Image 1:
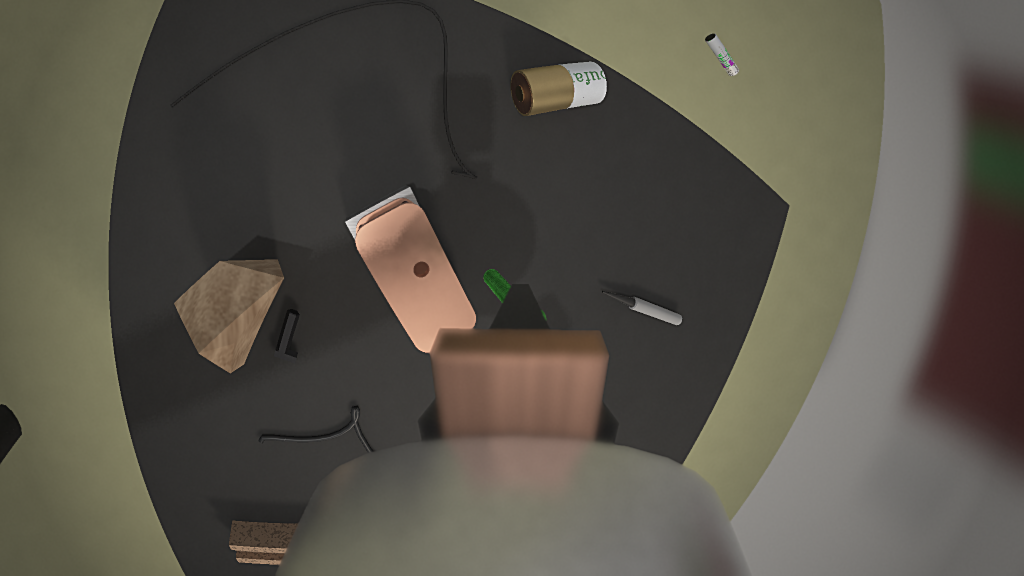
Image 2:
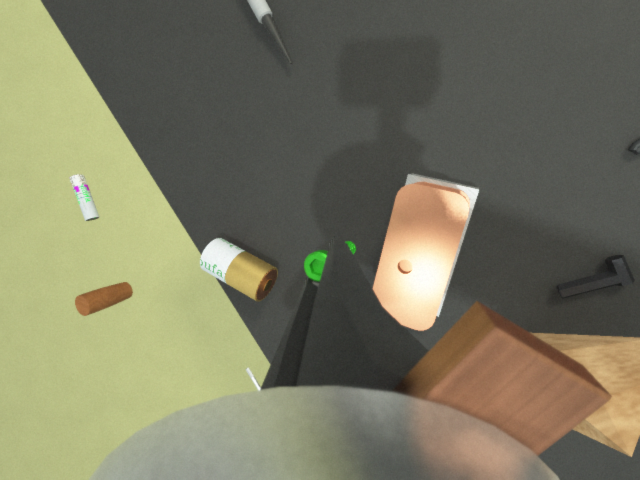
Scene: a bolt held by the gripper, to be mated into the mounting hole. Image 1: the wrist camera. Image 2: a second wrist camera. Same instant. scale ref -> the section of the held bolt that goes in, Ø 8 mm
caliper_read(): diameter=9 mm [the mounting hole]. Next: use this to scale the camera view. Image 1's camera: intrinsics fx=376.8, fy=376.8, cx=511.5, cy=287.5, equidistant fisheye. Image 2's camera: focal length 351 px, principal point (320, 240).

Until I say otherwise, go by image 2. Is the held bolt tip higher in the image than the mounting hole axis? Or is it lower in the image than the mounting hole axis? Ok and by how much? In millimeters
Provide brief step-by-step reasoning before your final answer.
Tip at (349, 248), mounting hole at (405, 266)
Gap along the axis ≈ 30.4 mm
Pushed straight in, it lands at (365, 237)
Its miss has a component of 25.1 px up in the image
Scale that way ≈ 1.61 px/mm
Offset = 25.1 / 1.61 = 15.6 mm
Answer: higher, 15.6 mm

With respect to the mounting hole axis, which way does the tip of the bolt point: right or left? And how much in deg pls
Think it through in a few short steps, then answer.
Tip at (349, 248)
30 mm back along its center line: (332, 258)
If it were straight, that would be at (328, 261)
The difference has a component of 4.1 px right
At about 2.04 px/mm, that's 4.1 / 2.04 = 2.0 mm
Its rear end leans asin(2.0 / 30) = 4° that way, so its tip points left
Answer: left, 4°

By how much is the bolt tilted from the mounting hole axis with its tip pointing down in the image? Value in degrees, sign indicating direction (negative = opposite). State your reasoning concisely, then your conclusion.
Tip at (349, 248)
30 mm back along its center line: (332, 258)
If it were straight, that would be at (328, 261)
The difference has a component of 3.7 px up in the image
At about 2.11 px/mm, that's 3.7 / 2.11 = 1.8 mm
Its rear end leans asin(1.8 / 30) = 3° that way, so its tip points down in the image
Answer: 3

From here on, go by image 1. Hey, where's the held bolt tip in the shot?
(490, 276)

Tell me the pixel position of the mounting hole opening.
(421, 269)

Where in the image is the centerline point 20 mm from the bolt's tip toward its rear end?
(505, 292)

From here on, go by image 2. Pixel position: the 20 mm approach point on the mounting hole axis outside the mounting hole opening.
(398, 276)

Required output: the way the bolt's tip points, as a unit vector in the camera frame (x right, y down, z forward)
[0.33, -0.13, 0.93]

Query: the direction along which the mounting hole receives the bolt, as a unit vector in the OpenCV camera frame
[0.40, -0.19, 0.90]

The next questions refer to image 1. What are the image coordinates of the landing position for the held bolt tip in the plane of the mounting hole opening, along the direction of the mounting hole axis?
(472, 260)

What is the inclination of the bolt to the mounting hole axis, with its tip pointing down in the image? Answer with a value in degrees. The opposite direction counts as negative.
-5

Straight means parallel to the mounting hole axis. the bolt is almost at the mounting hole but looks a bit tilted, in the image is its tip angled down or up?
its tip is angled up.
